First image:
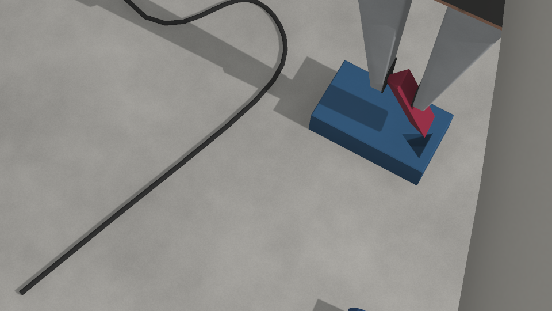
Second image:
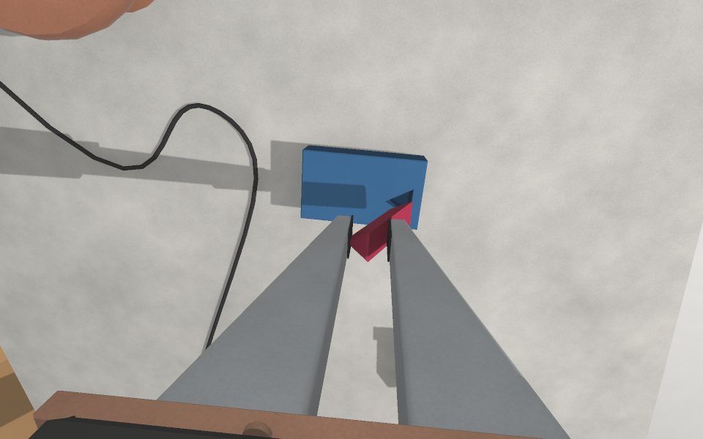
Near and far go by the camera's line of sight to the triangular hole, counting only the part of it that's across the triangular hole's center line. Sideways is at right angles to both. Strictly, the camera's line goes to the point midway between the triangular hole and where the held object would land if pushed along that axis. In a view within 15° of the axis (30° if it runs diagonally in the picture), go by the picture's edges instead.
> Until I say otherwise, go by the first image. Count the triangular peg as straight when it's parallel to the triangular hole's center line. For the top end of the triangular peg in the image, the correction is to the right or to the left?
right
